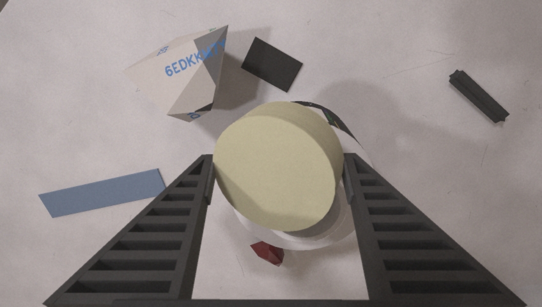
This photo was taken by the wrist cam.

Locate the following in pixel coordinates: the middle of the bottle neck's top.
(304, 208)

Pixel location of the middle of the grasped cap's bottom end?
(285, 156)

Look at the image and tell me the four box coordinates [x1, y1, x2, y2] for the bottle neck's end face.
[262, 170, 346, 242]

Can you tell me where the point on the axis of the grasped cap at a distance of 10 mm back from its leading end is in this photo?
(278, 167)

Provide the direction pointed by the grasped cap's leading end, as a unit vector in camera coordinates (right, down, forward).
[0.37, -0.43, 0.82]

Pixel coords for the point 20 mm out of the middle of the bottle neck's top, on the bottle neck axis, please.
(308, 233)

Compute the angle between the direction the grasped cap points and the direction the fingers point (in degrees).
28

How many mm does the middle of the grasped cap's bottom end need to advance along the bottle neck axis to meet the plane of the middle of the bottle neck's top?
9.2 mm

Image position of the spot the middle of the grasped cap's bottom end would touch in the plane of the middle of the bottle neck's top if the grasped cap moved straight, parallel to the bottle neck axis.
(285, 148)

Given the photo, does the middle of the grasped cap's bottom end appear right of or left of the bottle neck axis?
Left

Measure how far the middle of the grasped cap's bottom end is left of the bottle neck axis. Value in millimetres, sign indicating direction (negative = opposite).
5.7

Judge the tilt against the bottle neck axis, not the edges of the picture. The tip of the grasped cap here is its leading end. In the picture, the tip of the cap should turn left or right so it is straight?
left

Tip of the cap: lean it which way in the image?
Left

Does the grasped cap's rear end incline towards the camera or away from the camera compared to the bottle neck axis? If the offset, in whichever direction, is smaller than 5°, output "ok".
ok

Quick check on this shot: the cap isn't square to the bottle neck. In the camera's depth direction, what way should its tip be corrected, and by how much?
Away from the camera, 2°

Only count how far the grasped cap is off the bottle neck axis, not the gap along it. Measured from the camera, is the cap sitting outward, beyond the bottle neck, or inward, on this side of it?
Inward

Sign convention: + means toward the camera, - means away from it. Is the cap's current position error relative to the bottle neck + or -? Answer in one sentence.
The error is +.
